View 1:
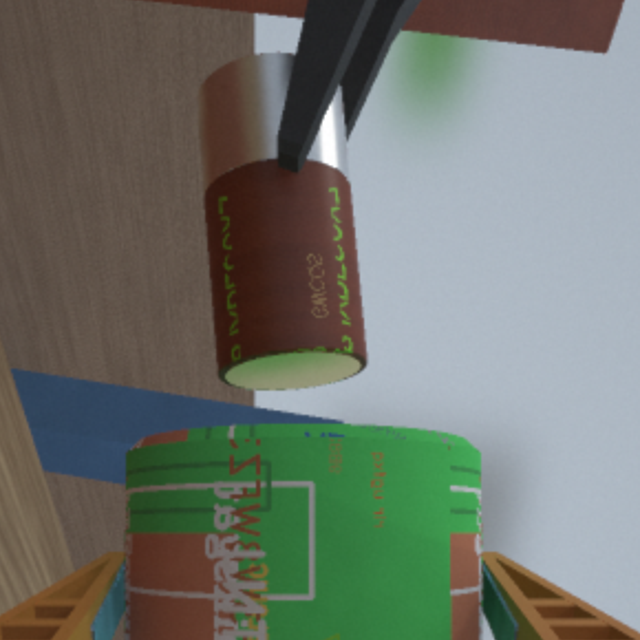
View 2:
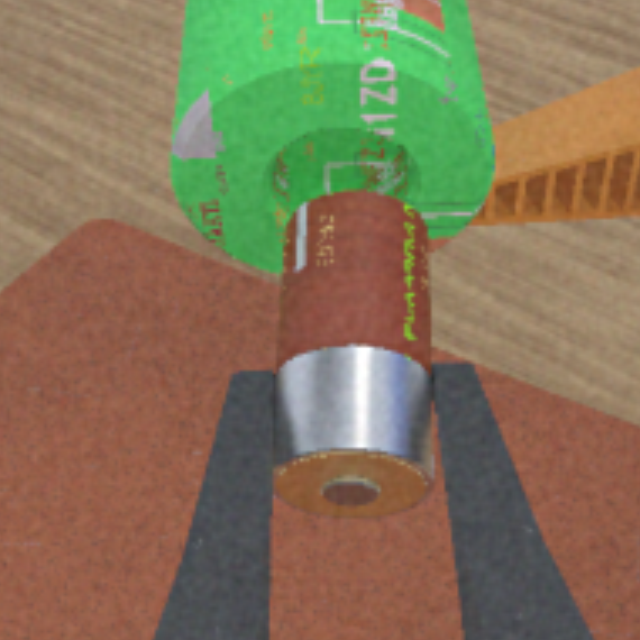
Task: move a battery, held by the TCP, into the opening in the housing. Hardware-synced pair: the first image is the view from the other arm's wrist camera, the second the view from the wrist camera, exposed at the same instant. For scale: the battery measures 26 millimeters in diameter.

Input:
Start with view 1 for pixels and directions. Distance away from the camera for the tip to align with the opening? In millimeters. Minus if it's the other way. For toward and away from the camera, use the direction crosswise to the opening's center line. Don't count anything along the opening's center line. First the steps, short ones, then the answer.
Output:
View 1: tip at (293, 372), opening at (293, 445)
View 2: tip at (356, 234), opening at (341, 187)
Let g be the gap along the axis, d the offset away from view 1's camera, and s the offset to the right in view 1
s ≈ 0.0 mm
In view 1 it looks 12.5 mm out along the axis: 0.99 g - 0.11 d = 12.5
In view 2 it looks 2.3 mm across the axis (right is positive): -1.0 d + 0.01 s = 2.3
Solving: g = 12.4 mm, d = -2.3 mm
So: 2.3
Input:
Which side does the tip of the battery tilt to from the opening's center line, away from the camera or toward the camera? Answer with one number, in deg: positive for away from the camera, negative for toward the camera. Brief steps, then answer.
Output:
Tip at (293, 372)
50 mm back along its center line: (269, 99)
If it were straight, that would be at (293, 88)
The difference has a component of 9.7 px away from the camera
At about 3.17 px/mm, that's 9.7 / 3.17 = 3.1 mm
Its tail end leans asin(3.1 / 50) = 4° that way, so its tip points toward the camera
So: -4
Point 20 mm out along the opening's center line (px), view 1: (293, 331)
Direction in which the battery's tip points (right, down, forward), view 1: [0.09, 0.99, -0.09]
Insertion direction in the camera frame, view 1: [0.00, 1.00, -0.03]
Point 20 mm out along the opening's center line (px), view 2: (345, 267)
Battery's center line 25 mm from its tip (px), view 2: (354, 352)
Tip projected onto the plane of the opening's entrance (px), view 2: (353, 186)
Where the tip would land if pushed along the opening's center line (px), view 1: (293, 443)
